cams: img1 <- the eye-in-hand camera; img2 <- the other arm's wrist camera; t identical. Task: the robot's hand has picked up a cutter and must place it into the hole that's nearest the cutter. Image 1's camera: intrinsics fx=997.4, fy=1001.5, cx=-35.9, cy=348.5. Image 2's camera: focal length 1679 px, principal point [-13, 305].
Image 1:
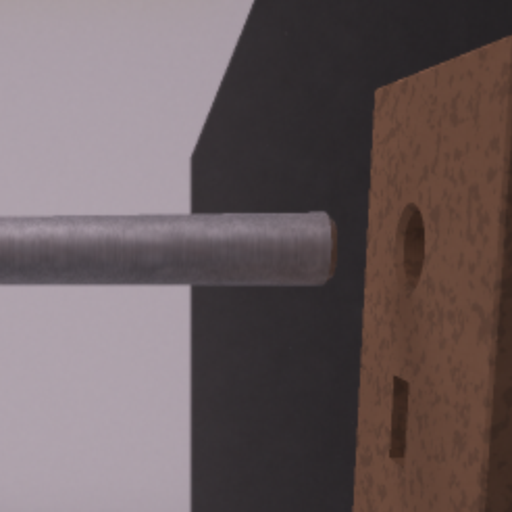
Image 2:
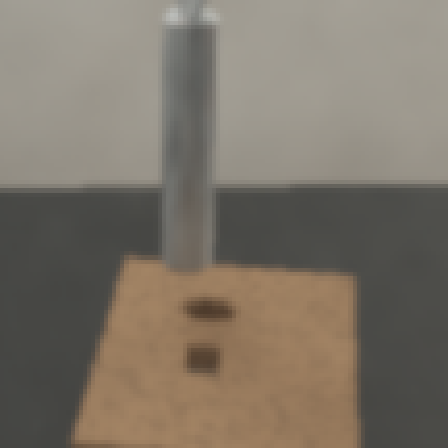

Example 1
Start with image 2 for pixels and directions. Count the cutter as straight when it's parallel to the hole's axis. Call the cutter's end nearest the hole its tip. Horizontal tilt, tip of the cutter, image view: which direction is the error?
Right

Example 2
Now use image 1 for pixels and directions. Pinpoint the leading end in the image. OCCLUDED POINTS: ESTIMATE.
[331, 248]

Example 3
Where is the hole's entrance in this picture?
[408, 249]

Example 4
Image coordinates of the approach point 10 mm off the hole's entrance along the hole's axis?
[325, 248]

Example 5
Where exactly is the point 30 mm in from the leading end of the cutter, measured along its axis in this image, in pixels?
[96, 250]

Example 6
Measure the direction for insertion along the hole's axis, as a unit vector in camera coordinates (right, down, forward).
[0.99, 0.01, -0.10]

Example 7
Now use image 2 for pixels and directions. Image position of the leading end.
[186, 266]

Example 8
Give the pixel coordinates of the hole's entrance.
[210, 308]

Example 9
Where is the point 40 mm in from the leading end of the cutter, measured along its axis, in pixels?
[189, 50]

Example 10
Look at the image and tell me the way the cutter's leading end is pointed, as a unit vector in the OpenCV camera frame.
[0.03, 0.91, 0.41]

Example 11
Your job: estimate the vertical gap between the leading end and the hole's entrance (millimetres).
8.0 mm

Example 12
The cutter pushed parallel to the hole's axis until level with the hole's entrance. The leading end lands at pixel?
[183, 306]

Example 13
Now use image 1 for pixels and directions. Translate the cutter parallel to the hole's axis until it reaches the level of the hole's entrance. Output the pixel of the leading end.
[396, 248]

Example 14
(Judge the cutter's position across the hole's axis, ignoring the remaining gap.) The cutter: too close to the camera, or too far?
Too far

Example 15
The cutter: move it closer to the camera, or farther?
Closer
